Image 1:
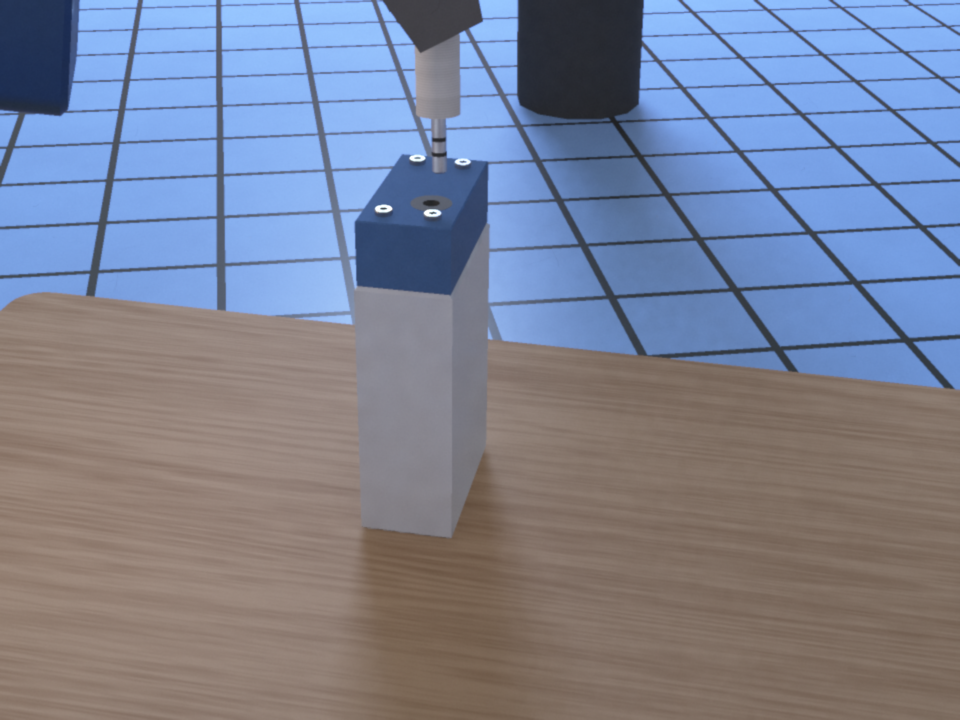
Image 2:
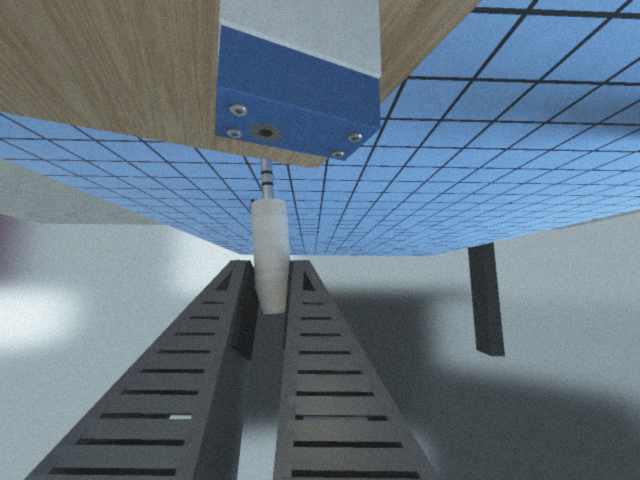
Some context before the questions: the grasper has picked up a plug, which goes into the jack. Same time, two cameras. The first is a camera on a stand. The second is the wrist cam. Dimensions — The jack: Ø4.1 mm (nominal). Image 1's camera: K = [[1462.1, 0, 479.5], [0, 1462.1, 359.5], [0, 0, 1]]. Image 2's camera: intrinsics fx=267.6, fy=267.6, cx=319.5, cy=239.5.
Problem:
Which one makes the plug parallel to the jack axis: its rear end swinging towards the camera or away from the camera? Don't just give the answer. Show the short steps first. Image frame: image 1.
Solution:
Tip at x=439, y=172
20 mm back along its center line: x=437, y=87
If it were straight, that would be at x=439, y=90
The difference has a component of 2.6 px away from the camera
At about 1.38 px/mm, that's 2.6 / 1.38 = 1.9 mm
Its rear end leans asin(1.9 / 20) = 5° that way, so its tip points towards the camera
Answer: towards
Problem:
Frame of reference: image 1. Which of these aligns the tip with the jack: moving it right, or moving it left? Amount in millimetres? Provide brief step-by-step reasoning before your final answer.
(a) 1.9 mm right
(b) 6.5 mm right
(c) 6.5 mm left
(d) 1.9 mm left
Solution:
Tip at x=439, y=172, jack at x=431, y=203
Gap along the axis ≈ 7.6 mm
Pushed straight in, it lands at x=439, y=202
Its miss has a component of 8.2 px right
Scale that way ≈ 4.24 px/mm
Offset = 8.2 / 4.24 = 1.9 mm
Answer: d
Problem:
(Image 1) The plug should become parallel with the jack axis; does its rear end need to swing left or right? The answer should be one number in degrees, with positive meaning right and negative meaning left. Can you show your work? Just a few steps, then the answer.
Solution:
Tip at x=439, y=172
20 mm back along its center line: x=437, y=87
If it were straight, that would be at x=439, y=90
The difference has a component of 1.5 px left
At about 4.39 px/mm, that's 1.5 / 4.39 = 0.3 mm
Its rear end leans asin(0.3 / 20) = 1° that way, so its tip points right
Answer: 1
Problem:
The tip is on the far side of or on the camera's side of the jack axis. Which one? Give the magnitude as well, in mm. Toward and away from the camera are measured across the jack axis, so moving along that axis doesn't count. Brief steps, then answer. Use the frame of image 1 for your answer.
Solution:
Image 1: tip at x=439, y=172, jack at x=431, y=203
Image 2: tip at x=265, y=159, jack at x=265, y=132
Let g be the gap along the axis, d the offset away from image 1's camera, and s the offset to the right in image 1
s ≈ 1.9 mm
In image 1 it looks 7.1 mm out along the axis: 0.92 g + 0.38 d = 7.1
In image 2 it looks 0.4 mm across the axis (right is positive): 1.0 d + 0.06 s = 0.4
Solving: g = 7.6 mm, d = 0.3 mm
Answer: far side, 0.3 mm
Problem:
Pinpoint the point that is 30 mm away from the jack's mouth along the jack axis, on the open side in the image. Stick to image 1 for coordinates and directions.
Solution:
x=430, y=79
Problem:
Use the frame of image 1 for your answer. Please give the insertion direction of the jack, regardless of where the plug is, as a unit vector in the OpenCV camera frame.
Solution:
[-0.01, 0.88, 0.48]
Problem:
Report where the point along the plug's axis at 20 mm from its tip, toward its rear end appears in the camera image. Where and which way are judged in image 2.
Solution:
x=269, y=224
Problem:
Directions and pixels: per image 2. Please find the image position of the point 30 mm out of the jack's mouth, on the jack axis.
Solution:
x=261, y=231
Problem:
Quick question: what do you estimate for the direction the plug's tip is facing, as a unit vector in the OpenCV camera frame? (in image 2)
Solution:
[-0.09, -0.98, 0.16]
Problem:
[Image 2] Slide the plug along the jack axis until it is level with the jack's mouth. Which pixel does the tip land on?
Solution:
x=266, y=136
